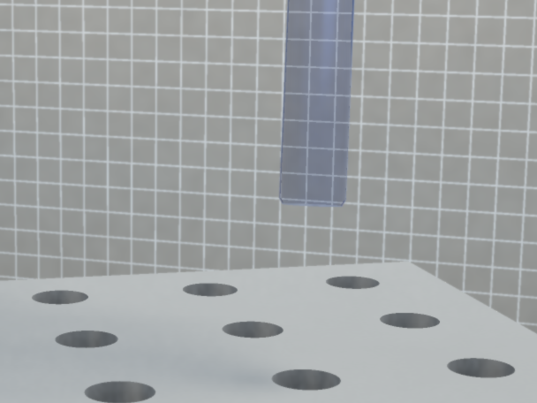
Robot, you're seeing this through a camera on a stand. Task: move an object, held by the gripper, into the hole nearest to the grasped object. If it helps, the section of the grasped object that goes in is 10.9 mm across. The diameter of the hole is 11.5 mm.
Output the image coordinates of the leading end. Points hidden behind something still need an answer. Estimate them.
[312, 205]

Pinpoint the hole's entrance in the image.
[306, 379]

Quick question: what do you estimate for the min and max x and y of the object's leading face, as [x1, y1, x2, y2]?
[282, 203, 342, 206]

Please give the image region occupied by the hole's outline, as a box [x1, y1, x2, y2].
[271, 369, 340, 390]

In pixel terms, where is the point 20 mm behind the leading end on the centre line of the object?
[317, 82]

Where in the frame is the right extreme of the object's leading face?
[342, 206]

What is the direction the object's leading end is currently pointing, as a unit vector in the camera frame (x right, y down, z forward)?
[-0.05, 1.00, -0.02]

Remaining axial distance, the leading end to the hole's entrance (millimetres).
29.6 mm

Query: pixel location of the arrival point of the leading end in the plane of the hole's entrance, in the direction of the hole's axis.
[307, 379]

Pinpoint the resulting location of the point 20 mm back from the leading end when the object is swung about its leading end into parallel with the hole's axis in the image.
[315, 82]

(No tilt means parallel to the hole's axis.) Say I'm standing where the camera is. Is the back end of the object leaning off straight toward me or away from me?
Away

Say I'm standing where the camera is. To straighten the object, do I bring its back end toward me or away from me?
Toward

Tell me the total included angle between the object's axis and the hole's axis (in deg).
13°
